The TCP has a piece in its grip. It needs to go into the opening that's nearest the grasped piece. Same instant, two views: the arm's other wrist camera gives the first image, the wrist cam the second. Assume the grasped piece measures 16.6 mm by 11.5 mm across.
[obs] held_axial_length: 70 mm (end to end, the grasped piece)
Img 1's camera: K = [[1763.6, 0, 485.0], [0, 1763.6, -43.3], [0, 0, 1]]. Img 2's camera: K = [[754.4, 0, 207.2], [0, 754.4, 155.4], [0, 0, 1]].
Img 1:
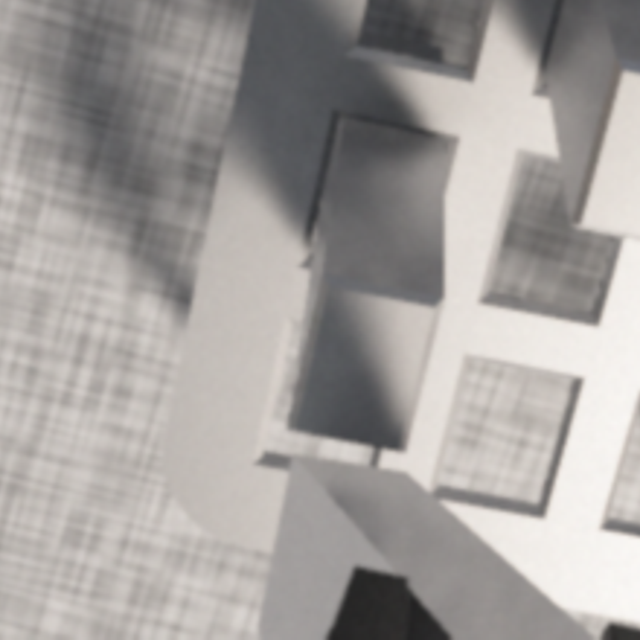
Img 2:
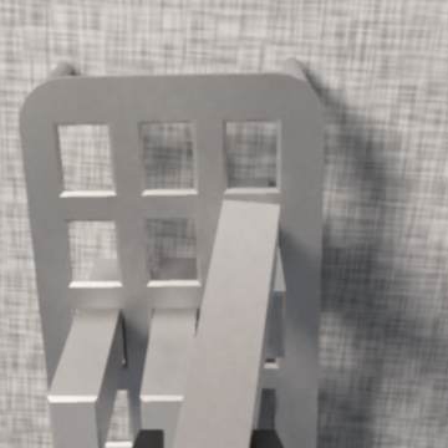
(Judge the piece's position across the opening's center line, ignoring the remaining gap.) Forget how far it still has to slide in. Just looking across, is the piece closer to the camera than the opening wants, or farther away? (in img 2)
farther away
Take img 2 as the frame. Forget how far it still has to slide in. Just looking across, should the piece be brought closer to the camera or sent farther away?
closer
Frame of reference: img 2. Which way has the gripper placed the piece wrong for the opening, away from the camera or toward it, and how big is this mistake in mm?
Away from the camera, 4.0 mm.
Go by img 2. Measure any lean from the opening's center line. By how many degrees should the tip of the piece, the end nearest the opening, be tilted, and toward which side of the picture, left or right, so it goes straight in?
11° to the left
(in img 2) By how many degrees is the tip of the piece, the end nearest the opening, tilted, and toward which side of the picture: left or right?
11° to the right
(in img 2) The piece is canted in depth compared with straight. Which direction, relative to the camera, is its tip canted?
Toward the camera
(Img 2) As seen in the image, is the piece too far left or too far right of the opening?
Too far left
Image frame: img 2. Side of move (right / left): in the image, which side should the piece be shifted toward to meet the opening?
Right
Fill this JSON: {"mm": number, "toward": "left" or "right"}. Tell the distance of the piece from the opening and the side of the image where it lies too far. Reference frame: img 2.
{"mm": 1.6, "toward": "left"}
